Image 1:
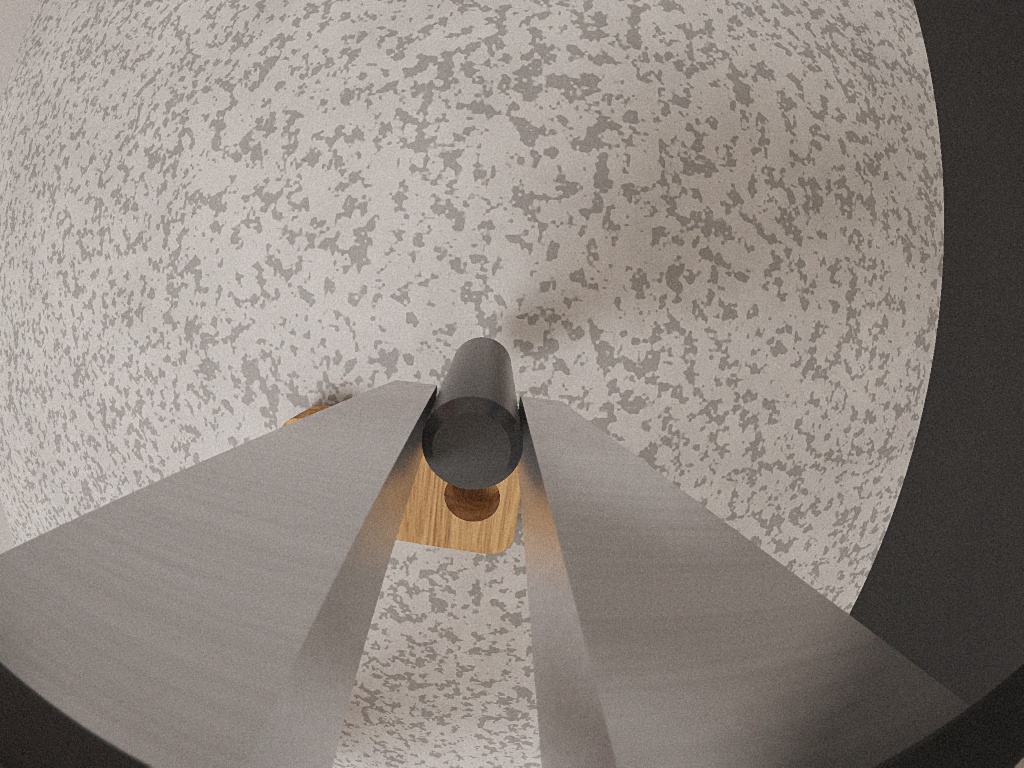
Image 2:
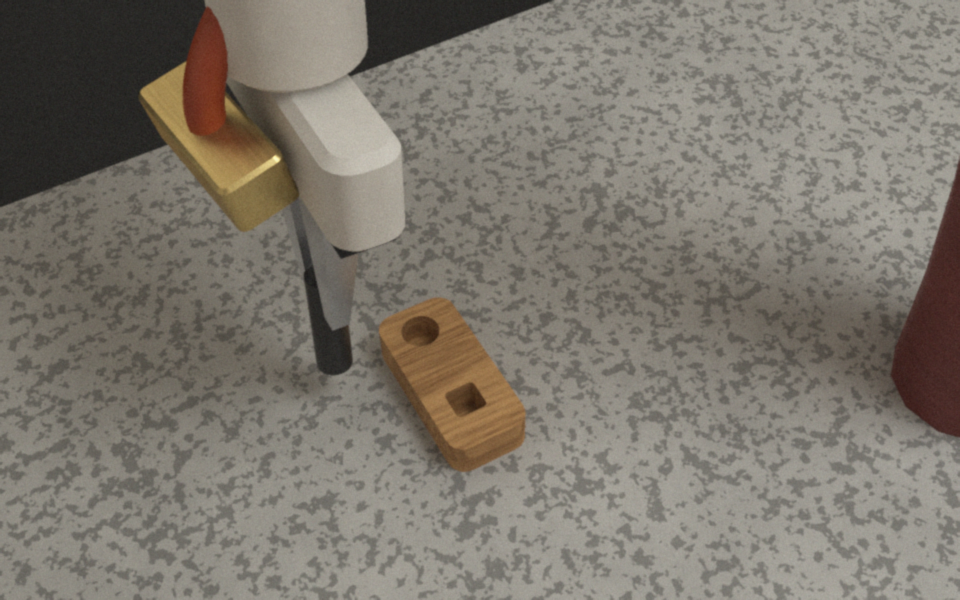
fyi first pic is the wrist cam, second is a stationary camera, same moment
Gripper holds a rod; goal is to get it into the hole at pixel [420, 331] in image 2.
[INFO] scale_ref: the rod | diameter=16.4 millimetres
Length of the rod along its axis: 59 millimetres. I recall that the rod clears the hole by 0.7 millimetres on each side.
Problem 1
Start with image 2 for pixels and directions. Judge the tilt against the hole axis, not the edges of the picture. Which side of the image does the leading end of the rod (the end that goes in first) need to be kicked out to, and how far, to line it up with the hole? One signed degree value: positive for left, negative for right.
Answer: -2°

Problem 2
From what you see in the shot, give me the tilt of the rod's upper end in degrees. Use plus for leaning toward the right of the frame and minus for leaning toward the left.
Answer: 2°

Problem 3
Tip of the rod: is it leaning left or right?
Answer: Left.

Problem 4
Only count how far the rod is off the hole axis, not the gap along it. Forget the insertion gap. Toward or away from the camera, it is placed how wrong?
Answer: Too much toward the camera

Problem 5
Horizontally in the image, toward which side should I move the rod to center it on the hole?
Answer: The right.

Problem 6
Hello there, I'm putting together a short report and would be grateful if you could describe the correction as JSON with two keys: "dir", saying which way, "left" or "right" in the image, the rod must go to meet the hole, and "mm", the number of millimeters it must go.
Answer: {"dir": "right", "mm": 41}

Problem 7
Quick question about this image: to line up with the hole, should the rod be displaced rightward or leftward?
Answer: It should be displaced rightward.

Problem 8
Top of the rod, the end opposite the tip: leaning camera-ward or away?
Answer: Away
